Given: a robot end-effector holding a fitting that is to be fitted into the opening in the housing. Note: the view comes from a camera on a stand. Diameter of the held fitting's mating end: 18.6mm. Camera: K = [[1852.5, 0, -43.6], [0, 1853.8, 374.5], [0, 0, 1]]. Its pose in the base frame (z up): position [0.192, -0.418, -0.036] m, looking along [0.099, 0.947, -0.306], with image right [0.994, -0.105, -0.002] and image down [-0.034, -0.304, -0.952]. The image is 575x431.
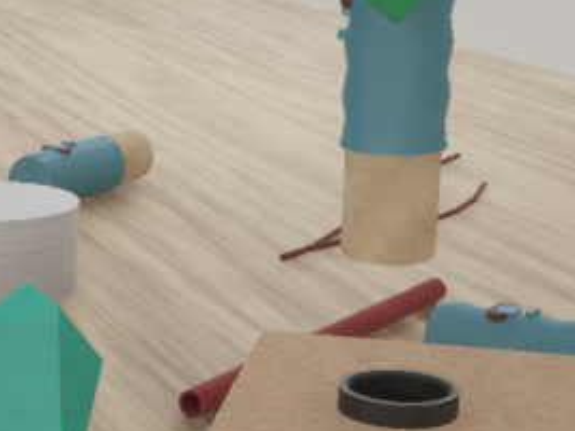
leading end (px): [387, 255]
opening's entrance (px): [398, 386]
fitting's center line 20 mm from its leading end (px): [392, 155]
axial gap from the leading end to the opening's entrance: 26 mm
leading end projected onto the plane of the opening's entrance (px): [378, 378]
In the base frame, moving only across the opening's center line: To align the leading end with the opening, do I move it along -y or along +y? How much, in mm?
5 mm -y
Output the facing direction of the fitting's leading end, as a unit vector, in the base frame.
[0.02, -0.01, -1.00]
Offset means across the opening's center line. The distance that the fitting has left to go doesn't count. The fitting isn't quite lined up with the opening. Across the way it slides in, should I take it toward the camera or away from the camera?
toward
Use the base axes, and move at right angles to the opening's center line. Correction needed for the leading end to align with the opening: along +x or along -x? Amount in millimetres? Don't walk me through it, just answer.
2 mm +x
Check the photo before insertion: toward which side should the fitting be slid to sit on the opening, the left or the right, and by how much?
The right, 4 mm
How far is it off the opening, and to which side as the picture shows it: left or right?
4 mm to the left
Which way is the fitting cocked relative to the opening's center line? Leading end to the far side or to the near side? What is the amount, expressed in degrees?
0.1 degrees to the near side
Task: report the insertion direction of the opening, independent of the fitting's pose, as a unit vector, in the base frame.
[0.00, 0.00, -1.00]
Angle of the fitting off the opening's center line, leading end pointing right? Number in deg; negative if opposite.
1.1
